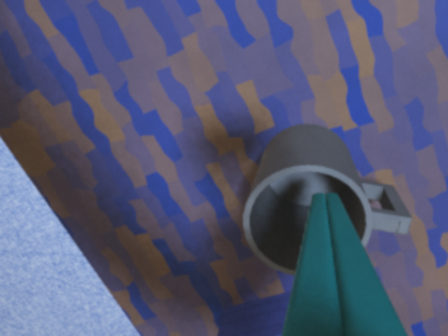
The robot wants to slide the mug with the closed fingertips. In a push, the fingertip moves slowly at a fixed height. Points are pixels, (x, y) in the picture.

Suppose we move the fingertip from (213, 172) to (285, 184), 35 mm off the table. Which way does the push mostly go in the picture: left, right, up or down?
right

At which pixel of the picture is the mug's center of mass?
(315, 187)

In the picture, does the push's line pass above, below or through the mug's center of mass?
Through it

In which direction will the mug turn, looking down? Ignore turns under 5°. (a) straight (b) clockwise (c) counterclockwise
a
